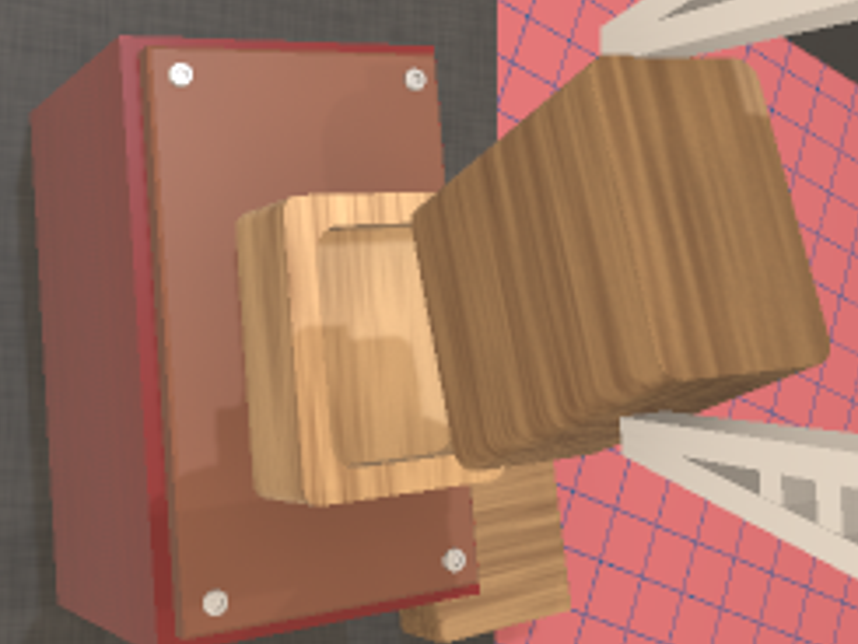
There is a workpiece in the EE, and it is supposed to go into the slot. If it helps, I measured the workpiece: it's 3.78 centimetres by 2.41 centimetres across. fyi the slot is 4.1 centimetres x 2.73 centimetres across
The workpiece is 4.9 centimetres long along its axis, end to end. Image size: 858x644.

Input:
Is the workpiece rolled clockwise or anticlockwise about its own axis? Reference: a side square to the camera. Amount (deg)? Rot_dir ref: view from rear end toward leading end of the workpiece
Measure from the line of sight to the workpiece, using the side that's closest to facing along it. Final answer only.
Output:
clockwise, 22°
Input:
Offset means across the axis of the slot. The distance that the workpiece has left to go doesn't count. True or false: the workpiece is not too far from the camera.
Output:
True
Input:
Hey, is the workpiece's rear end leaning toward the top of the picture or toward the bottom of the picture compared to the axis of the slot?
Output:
up
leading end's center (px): (508, 329)
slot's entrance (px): (397, 341)
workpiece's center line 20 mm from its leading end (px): (580, 287)
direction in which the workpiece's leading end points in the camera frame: [-0.47, 0.35, 0.81]
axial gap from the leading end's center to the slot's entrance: 49.1 mm
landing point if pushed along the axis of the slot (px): (364, 344)
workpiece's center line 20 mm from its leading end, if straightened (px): (585, 322)
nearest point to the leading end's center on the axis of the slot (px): (545, 327)
